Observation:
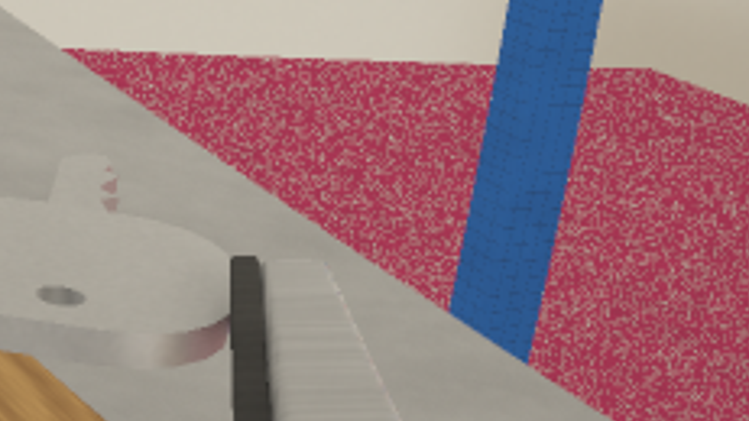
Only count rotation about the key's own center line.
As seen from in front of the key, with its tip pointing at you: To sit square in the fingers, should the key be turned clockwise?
yes
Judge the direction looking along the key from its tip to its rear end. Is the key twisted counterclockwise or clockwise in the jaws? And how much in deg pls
counterclockwise, 9°
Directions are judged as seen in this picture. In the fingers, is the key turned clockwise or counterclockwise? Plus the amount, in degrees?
clockwise, 9°
